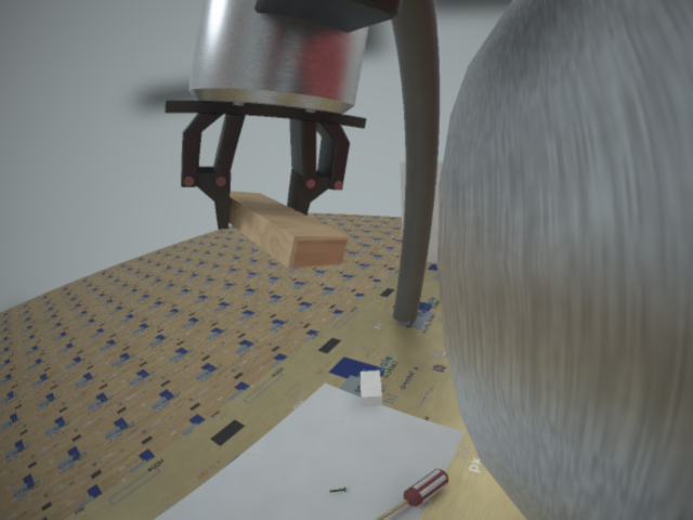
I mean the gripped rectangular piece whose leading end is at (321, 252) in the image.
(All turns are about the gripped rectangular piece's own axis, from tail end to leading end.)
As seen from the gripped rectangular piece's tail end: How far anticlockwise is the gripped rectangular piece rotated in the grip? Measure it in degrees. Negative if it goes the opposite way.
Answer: 7
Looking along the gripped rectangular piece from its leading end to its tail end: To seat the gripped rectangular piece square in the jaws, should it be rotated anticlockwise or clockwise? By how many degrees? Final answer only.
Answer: Anticlockwise, 7 deg
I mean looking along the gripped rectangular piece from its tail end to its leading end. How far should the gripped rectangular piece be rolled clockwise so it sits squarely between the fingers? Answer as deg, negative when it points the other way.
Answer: 7
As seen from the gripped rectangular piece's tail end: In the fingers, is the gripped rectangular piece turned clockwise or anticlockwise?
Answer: Anticlockwise
